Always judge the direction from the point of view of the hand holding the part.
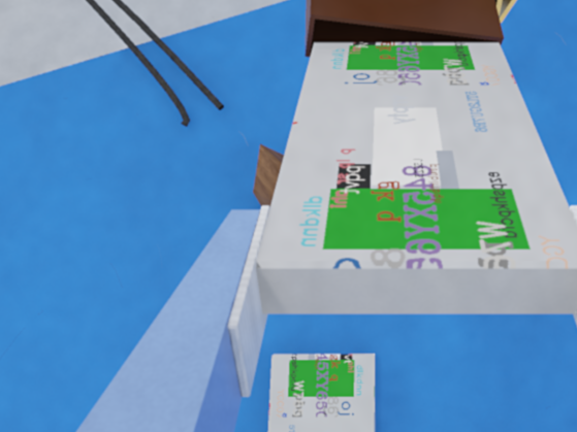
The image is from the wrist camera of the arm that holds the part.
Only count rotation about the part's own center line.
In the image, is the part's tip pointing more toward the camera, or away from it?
Away
